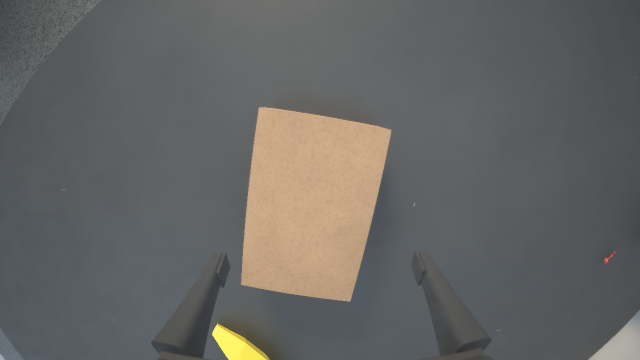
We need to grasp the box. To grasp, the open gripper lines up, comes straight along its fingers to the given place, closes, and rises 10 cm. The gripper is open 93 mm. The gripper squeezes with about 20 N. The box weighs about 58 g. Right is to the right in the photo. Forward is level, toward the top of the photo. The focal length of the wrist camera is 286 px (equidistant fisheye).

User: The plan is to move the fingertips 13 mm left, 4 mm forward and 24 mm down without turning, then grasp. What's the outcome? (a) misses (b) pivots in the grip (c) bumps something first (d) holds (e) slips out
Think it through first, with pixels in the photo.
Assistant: Open fingertips: (218, 232) and (380, 232)
Their height above the table: 27 mm
Way in: clear.
The fingers overlap it by 10 mm from their tips.
Width at the pads: 69 mm
Once gripped, the pads press on it about 10° from head-on.
Weight: about 58 g
Center of mass: (309, 205)
The pads can hold that.
Answer: d

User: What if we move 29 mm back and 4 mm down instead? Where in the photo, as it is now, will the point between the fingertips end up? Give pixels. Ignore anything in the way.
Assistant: (320, 302)

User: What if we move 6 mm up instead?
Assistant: (320, 268)

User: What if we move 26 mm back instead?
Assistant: (320, 303)

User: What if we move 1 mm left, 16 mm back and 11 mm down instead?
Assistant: (319, 276)

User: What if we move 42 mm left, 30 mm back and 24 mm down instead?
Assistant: (253, 282)

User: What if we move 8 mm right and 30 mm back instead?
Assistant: (335, 308)

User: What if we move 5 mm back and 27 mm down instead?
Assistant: (320, 245)
